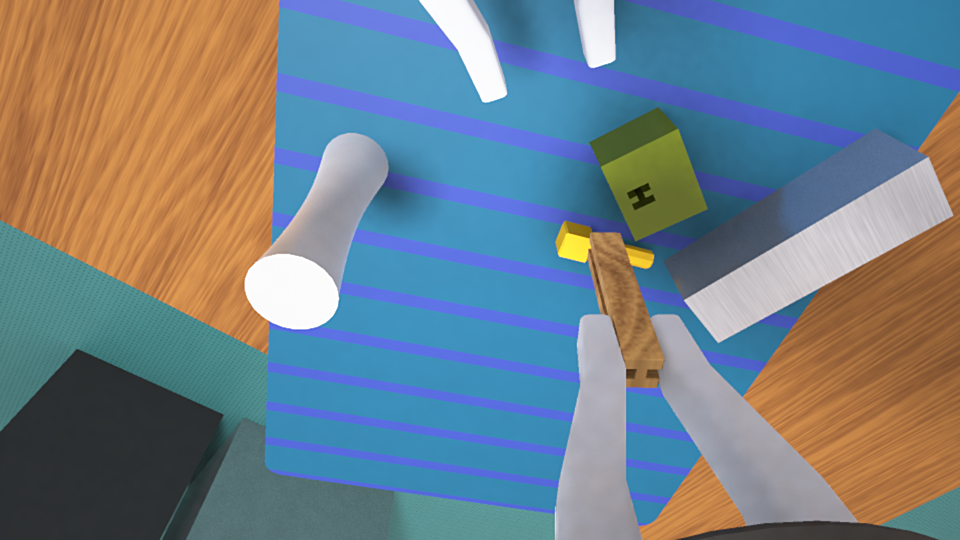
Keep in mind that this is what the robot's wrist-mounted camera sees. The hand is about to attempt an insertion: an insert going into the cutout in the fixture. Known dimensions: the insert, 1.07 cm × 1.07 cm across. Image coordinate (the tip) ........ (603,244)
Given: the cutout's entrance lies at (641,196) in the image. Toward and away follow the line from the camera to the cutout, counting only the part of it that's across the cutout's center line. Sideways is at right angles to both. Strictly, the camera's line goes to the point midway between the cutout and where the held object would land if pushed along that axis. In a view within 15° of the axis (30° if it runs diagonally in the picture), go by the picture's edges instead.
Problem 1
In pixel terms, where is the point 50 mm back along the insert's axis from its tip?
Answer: (629,334)
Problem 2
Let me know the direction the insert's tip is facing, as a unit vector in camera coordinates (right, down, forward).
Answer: [0.03, -0.56, 0.83]
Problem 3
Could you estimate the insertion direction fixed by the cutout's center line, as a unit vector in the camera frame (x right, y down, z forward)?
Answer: [0.00, -0.55, 0.84]
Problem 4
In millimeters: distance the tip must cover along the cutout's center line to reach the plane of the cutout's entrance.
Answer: 67.9 mm
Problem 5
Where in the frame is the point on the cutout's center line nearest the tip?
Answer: (685,274)
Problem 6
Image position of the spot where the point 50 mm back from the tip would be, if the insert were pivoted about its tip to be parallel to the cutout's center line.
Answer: (635,331)
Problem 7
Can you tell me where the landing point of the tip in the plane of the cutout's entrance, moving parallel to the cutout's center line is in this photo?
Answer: (576,171)
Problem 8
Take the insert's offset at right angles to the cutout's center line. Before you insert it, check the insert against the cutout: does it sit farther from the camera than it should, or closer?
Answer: Closer
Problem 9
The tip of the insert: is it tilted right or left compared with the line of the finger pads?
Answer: right
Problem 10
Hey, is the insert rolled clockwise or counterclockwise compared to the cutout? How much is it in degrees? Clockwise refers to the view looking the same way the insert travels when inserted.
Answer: clockwise, 29 deg
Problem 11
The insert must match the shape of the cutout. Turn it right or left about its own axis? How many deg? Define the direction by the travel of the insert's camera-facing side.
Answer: left, 29 deg
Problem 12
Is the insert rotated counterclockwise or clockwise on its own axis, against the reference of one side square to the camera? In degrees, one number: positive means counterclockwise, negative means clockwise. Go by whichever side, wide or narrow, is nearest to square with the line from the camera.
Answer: -21
